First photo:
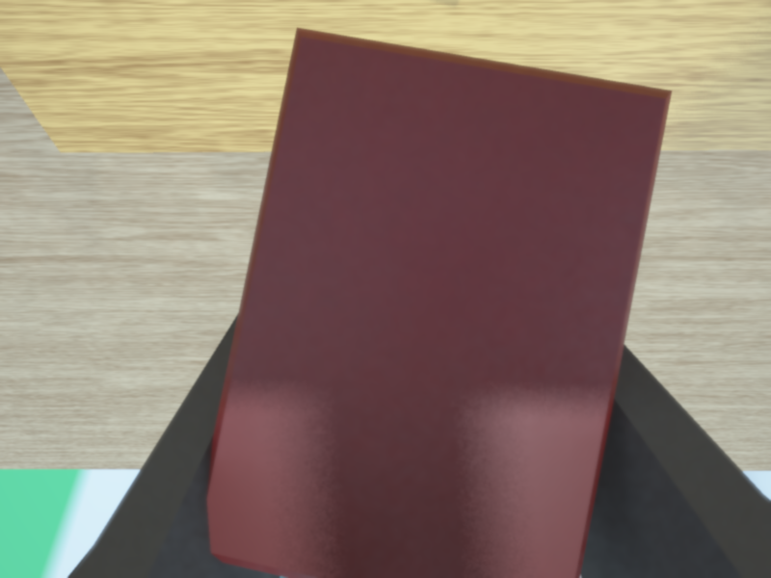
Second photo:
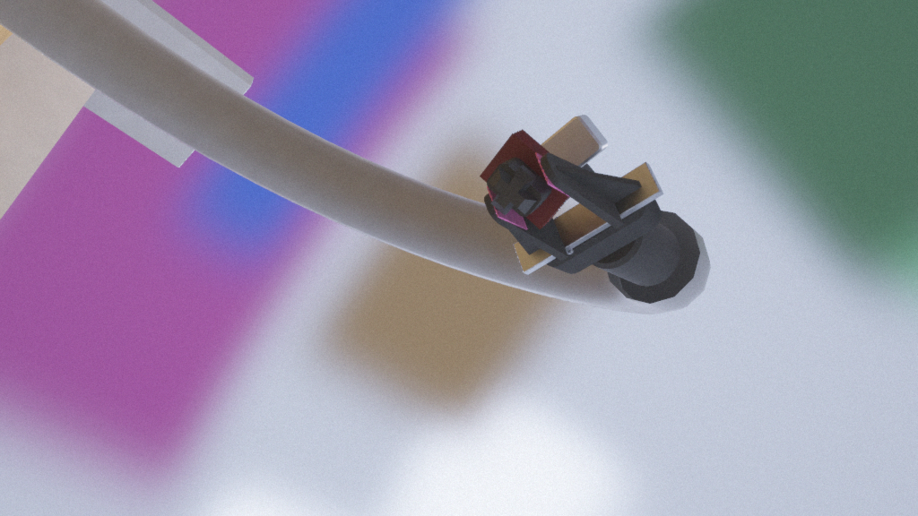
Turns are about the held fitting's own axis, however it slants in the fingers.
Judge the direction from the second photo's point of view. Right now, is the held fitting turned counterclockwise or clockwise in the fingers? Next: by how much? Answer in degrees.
counterclockwise, 16 degrees
